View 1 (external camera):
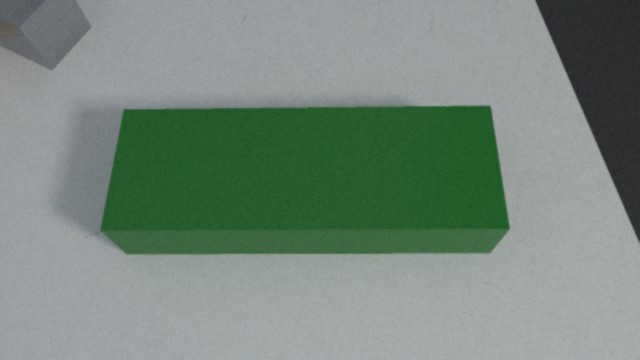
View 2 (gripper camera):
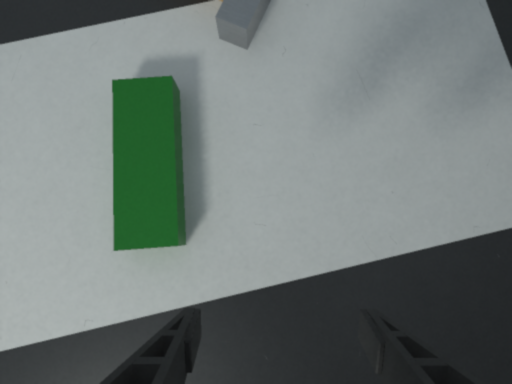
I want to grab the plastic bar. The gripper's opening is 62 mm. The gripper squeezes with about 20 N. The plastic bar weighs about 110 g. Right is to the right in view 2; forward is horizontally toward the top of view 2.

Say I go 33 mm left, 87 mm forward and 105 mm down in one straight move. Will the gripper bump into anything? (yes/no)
yes
